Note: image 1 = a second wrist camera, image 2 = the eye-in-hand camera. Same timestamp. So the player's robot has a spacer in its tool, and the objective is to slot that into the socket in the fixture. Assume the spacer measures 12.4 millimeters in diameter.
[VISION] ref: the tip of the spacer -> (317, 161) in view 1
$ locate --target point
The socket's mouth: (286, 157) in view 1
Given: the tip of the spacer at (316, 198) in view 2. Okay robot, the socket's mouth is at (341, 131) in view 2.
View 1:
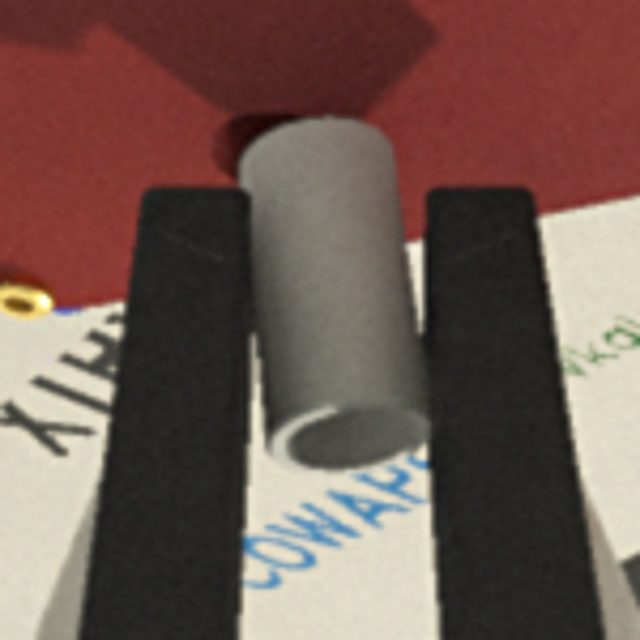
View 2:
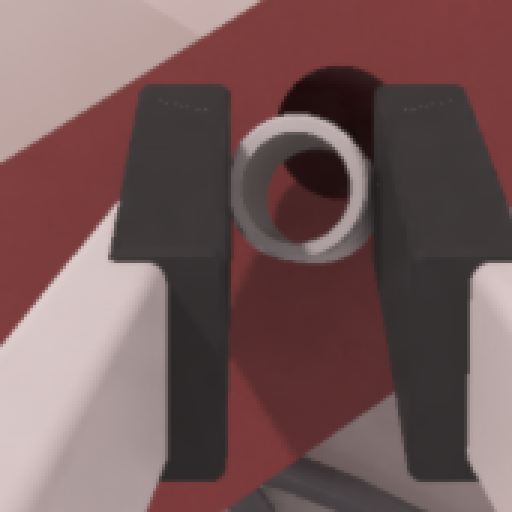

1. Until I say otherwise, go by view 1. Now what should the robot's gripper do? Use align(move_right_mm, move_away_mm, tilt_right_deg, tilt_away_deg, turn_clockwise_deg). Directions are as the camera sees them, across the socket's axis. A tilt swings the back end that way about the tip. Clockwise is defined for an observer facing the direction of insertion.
align(-2.5, 6.9, -14, 1, 0)
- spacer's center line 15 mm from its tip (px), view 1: (338, 339)
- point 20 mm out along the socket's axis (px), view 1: (245, 386)
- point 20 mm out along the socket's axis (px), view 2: (382, 117)
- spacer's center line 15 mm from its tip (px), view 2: (303, 191)
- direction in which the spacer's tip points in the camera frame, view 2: [0.11, 0.20, 0.97]
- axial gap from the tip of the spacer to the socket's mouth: 4 mm
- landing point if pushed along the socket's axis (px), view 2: (309, 199)
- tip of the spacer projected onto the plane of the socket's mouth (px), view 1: (324, 117)
